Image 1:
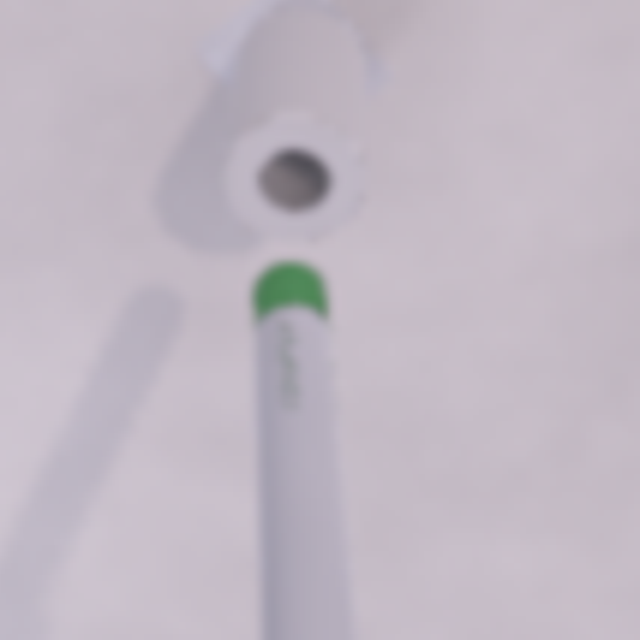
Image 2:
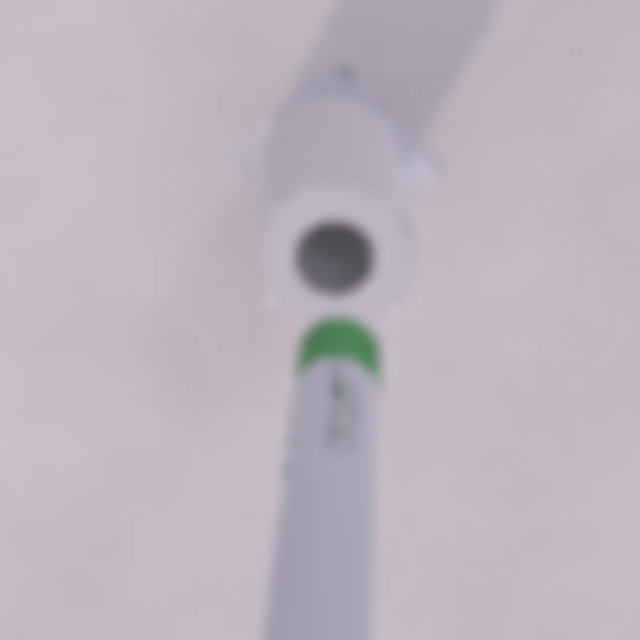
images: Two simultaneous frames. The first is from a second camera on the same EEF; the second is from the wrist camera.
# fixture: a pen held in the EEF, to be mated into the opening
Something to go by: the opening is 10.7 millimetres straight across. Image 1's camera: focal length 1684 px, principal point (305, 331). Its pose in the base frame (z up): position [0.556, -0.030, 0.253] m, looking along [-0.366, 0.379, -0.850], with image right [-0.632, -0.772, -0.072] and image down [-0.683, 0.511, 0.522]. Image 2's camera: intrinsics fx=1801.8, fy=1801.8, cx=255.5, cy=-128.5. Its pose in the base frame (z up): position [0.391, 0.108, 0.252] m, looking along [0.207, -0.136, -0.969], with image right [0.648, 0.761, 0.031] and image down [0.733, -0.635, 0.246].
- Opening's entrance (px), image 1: (294, 181)
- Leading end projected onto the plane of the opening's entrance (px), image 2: (334, 257)
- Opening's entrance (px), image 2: (334, 258)
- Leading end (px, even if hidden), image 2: (339, 352)
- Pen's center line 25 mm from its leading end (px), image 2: (331, 461)
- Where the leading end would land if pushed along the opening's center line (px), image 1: (294, 181)
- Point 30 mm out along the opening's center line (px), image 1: (289, 297)

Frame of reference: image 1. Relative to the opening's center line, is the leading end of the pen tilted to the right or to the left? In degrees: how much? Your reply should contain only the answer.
3 deg left
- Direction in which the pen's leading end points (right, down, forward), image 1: [-0.04, -0.58, 0.82]
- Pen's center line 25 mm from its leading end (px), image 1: (296, 404)
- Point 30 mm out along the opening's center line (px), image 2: (339, 361)
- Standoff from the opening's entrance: 27.6 mm
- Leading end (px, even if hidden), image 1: (289, 287)
